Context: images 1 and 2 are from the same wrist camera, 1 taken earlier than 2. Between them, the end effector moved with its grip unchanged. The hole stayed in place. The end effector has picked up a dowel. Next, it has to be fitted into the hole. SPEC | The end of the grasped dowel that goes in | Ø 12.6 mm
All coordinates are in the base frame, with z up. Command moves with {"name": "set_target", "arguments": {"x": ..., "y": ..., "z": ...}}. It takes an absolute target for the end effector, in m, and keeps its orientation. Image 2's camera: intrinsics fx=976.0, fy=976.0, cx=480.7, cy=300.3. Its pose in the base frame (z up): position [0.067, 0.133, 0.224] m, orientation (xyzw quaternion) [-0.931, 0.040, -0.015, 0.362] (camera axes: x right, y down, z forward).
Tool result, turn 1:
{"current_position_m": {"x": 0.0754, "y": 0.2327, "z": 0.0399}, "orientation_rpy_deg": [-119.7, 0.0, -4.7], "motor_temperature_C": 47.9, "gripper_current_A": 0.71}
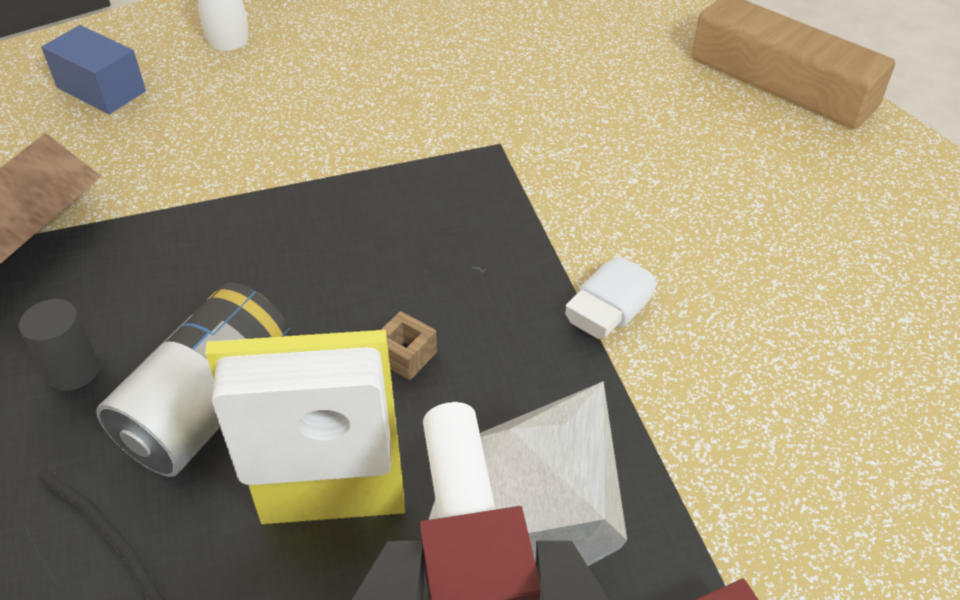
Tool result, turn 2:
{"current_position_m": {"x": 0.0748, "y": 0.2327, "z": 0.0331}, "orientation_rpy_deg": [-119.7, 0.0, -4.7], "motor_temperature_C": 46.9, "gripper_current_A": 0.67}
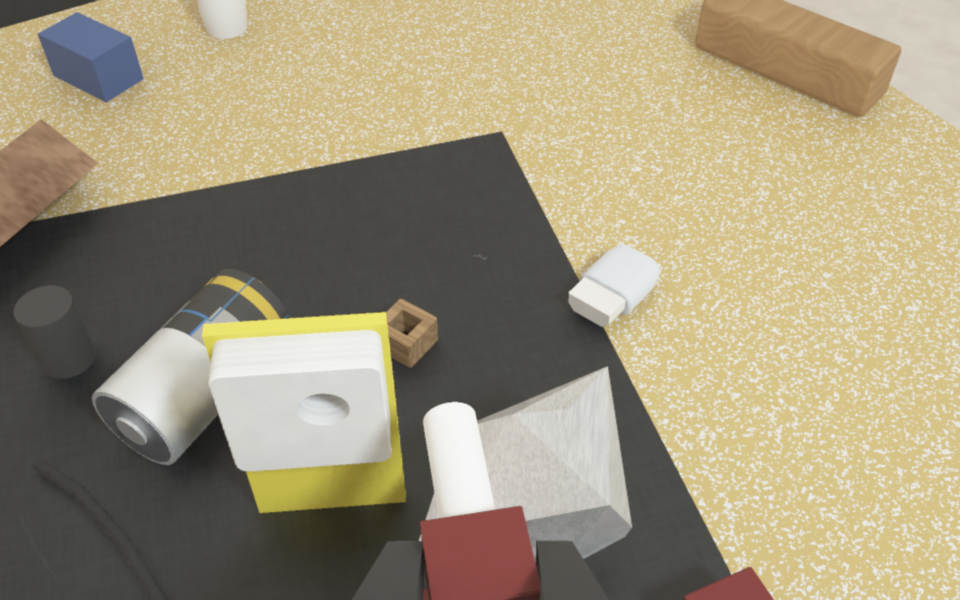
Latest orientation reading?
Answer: [-119.7, 0.0, -4.7]
